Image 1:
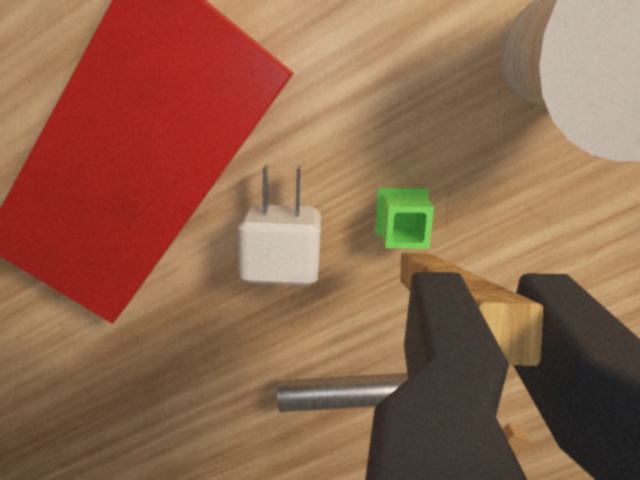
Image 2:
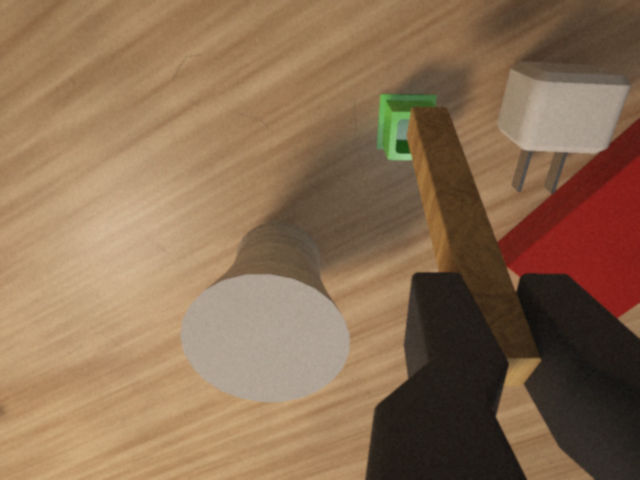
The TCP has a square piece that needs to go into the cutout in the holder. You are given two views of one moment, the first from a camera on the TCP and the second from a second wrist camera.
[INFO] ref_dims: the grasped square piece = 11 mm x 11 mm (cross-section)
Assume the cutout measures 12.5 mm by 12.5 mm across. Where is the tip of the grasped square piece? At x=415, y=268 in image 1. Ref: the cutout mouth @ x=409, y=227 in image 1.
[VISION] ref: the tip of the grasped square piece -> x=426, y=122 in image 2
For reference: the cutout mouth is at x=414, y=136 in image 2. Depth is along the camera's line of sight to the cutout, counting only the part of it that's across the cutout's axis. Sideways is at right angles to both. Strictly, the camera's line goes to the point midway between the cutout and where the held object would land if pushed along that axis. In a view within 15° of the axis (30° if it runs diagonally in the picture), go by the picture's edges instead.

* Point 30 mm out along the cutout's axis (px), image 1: x=425, y=260
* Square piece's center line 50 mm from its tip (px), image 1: x=455, y=296
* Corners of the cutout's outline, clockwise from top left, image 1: x=394, y=212, x=427, y=212, x=424, y=243, x=391, y=242
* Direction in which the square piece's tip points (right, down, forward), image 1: [0.02, -0.08, 1.00]
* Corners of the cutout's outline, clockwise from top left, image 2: x=398, y=118, x=434, y=119, x=429, y=154, x=394, y=153
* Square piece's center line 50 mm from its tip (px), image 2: x=462, y=241
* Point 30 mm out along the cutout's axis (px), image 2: x=432, y=166
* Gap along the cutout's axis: 16 mm
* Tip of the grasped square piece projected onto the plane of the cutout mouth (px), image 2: x=416, y=109
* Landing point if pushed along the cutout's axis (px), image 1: x=407, y=250

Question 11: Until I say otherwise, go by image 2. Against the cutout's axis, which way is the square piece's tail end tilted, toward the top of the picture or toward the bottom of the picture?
Down

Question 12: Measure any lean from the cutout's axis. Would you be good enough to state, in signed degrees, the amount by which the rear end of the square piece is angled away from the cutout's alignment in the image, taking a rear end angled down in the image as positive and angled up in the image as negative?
+17°

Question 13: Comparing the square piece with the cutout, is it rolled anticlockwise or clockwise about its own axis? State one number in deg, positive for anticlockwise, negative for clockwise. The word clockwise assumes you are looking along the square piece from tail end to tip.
0

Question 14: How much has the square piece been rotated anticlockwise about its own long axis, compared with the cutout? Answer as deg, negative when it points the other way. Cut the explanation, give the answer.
0

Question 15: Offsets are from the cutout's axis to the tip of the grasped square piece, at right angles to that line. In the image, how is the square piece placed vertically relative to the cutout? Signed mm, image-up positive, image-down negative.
+9 mm

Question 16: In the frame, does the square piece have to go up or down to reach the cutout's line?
It has to go down in the frame.

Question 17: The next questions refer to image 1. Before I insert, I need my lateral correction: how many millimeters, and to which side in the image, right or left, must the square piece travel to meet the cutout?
4 mm, right

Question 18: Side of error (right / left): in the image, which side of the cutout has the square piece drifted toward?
Left

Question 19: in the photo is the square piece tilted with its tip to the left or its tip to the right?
left

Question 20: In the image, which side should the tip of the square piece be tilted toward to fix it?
Right
